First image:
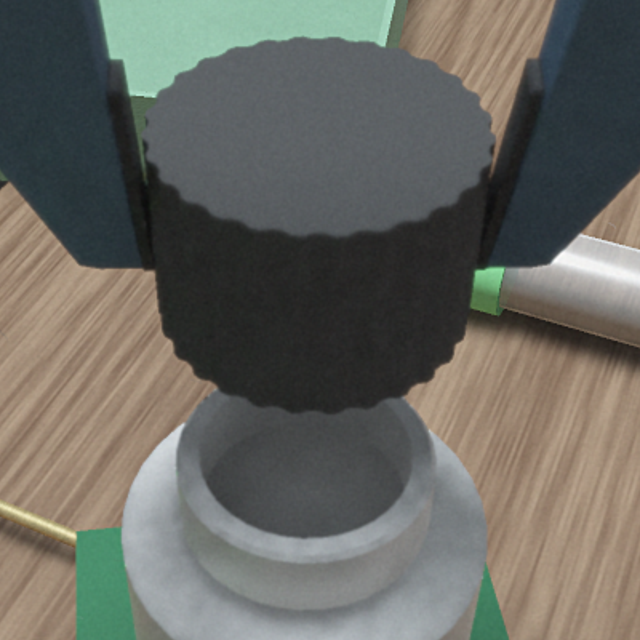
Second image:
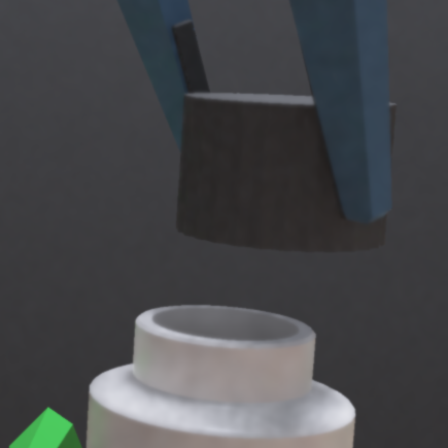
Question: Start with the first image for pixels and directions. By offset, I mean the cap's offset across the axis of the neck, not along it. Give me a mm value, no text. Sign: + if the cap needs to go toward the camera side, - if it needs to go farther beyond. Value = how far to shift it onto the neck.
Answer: 11
